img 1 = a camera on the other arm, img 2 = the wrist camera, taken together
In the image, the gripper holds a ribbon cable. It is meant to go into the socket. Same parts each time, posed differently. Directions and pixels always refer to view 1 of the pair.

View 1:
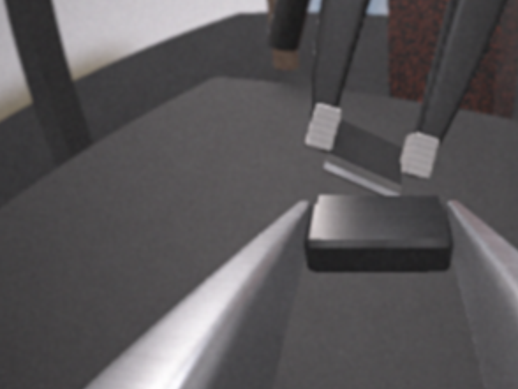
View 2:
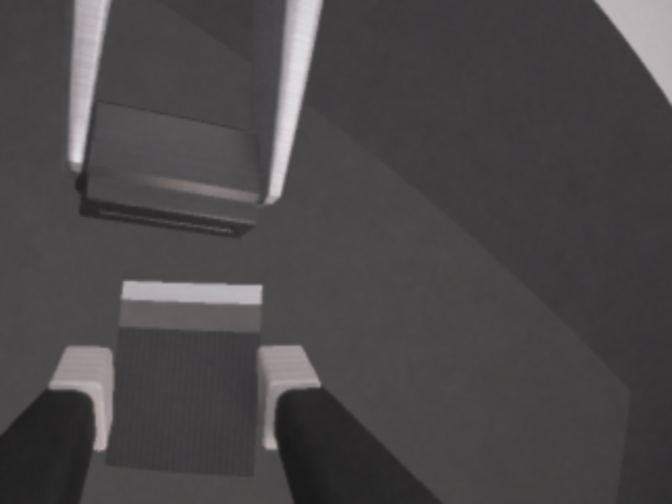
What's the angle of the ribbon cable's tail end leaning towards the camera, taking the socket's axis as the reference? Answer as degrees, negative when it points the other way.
0

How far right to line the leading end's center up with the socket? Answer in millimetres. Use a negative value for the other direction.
5.6

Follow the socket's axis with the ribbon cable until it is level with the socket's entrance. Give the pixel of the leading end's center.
(360, 210)

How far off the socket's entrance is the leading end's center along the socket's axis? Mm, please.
13.4 mm

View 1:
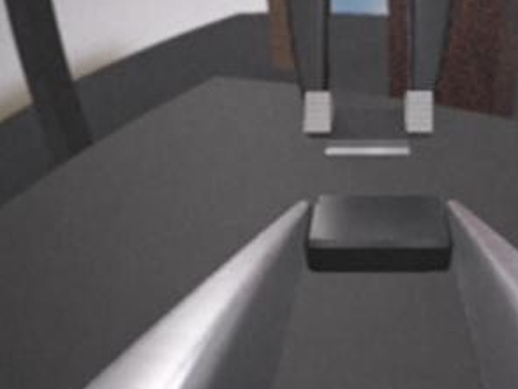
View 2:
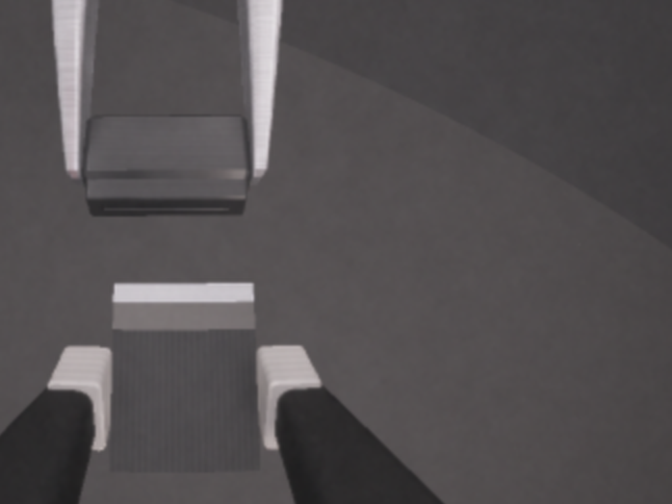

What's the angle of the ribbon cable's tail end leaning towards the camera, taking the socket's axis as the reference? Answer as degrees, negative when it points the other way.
0

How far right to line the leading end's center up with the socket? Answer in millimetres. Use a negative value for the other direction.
4.1

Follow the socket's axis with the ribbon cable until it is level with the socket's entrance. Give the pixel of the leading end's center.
(365, 190)

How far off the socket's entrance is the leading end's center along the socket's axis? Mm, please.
21.8 mm

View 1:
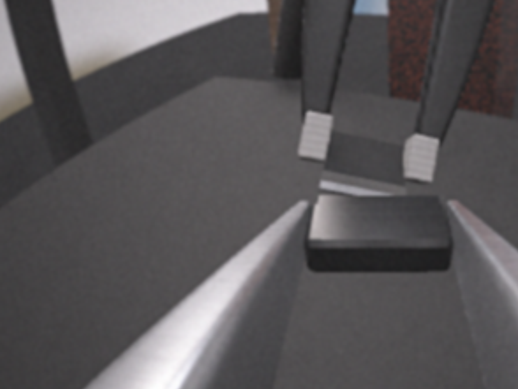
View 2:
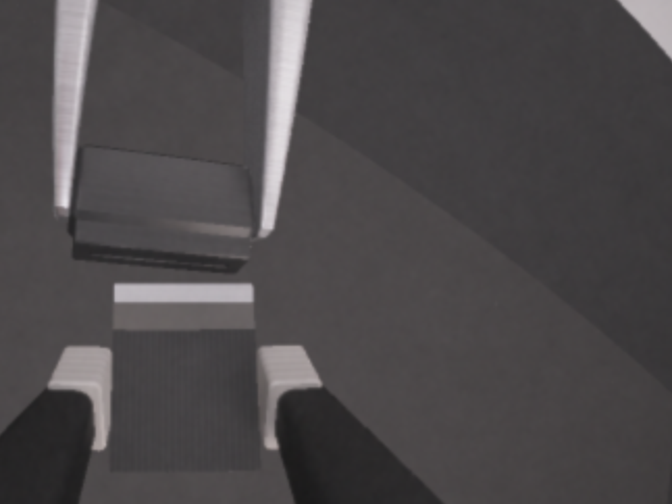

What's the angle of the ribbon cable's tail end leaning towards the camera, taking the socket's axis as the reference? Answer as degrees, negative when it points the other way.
1

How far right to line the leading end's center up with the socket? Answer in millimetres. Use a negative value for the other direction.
5.0

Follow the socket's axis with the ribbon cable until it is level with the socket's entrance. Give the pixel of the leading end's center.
(362, 207)

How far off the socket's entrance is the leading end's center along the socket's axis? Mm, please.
5.5 mm

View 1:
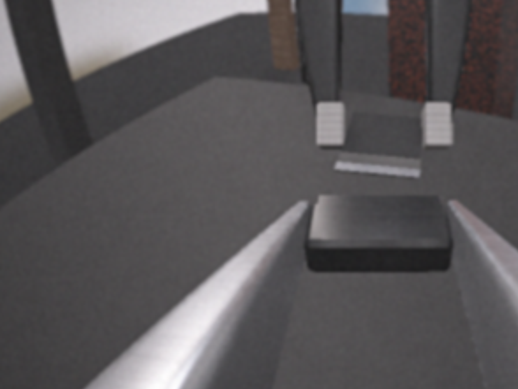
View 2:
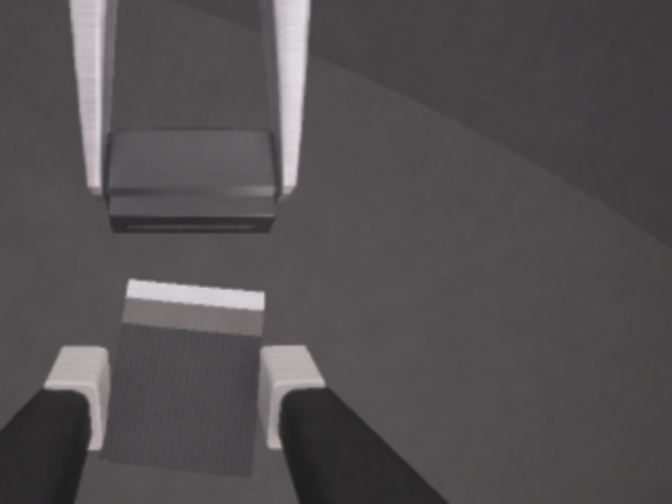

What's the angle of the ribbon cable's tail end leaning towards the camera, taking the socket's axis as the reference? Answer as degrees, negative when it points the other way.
6

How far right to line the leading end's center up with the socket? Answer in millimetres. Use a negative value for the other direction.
0.7

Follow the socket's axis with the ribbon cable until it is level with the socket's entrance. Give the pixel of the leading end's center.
(376, 201)

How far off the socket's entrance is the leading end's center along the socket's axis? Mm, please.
16.0 mm

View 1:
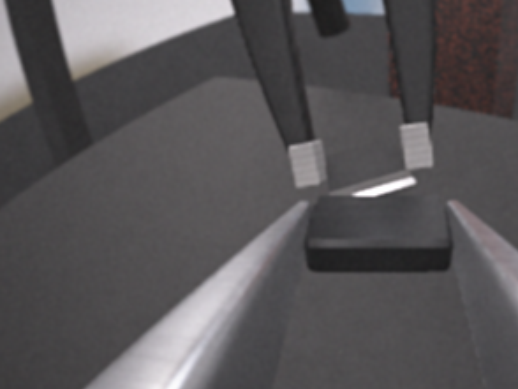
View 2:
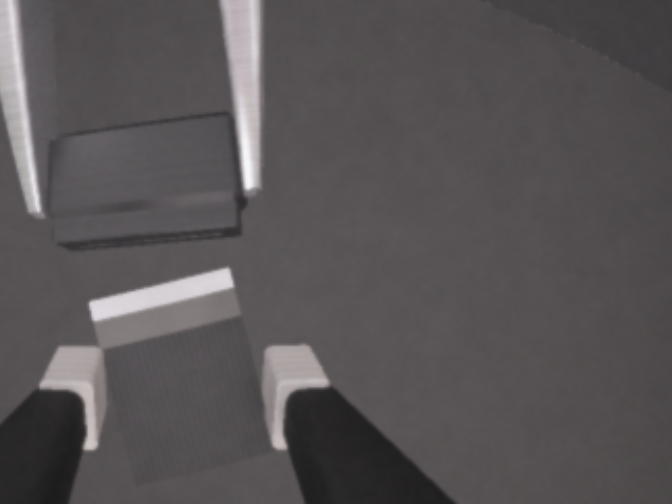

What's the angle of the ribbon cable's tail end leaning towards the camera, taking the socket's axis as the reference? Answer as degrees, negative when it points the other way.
-4

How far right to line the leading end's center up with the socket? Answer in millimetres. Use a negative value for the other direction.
1.4

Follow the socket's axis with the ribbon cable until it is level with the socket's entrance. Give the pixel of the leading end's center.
(374, 213)

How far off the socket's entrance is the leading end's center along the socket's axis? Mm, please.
9.2 mm
